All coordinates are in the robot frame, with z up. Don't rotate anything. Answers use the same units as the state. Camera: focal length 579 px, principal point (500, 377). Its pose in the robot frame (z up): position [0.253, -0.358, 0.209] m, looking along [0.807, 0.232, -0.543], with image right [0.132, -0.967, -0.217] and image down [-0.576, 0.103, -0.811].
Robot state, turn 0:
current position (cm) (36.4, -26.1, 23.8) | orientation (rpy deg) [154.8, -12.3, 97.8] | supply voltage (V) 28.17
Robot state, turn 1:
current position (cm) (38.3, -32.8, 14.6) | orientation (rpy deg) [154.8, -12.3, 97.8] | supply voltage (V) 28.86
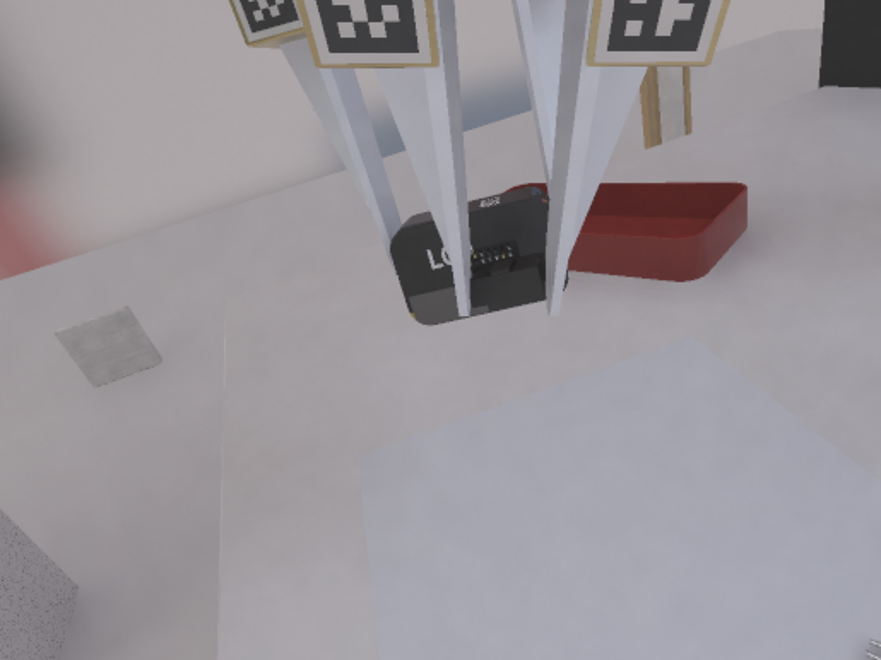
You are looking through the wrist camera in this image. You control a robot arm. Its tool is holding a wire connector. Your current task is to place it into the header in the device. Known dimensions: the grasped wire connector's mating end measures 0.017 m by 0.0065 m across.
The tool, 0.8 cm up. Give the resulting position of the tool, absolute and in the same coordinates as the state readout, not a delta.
(38.3, -32.8, 15.4)
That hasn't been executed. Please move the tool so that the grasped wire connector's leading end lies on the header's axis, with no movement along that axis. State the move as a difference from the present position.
(-0.1, 0.7, 0.2)
